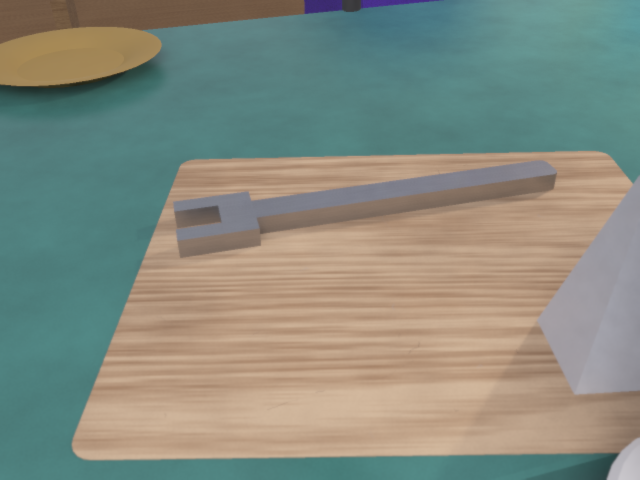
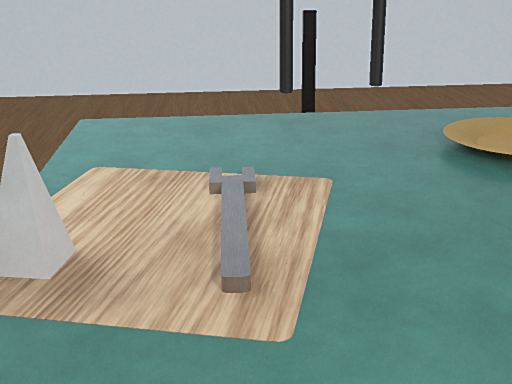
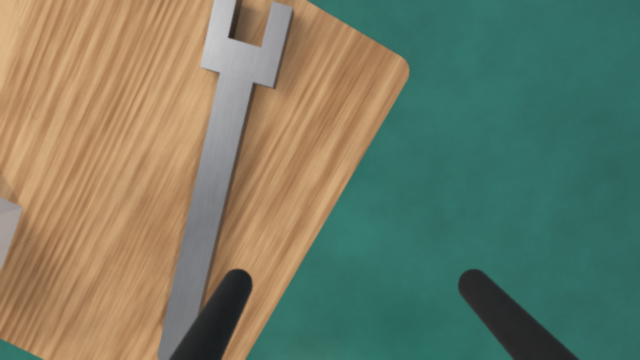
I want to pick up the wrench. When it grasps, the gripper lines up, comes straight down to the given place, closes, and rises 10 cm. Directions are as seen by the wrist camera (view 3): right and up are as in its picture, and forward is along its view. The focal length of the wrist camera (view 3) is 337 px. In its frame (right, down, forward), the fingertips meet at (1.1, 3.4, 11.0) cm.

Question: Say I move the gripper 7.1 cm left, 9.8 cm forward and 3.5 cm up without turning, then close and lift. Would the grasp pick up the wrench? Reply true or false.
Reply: true

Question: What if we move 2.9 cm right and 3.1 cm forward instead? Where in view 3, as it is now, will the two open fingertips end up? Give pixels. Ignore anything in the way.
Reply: (336, 260) and (496, 261)

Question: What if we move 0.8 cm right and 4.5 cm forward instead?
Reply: (288, 253) and (434, 253)

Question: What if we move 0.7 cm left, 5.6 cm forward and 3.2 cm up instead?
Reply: (261, 184) and (397, 184)

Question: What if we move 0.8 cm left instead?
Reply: (229, 283) and (433, 283)

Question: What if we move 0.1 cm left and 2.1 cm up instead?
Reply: (249, 219) and (453, 219)

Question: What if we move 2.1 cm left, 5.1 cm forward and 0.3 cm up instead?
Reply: (229, 245) and (369, 245)
